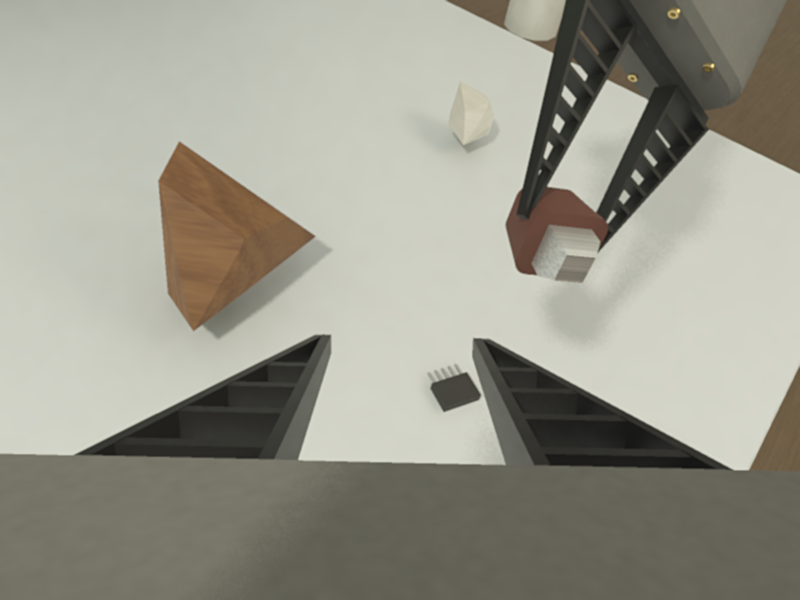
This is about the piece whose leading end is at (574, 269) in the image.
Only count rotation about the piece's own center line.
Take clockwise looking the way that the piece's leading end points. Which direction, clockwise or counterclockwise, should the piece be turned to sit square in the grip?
Counterclockwise
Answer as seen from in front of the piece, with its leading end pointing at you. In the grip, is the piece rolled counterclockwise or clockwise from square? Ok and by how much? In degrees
Counterclockwise, 32°
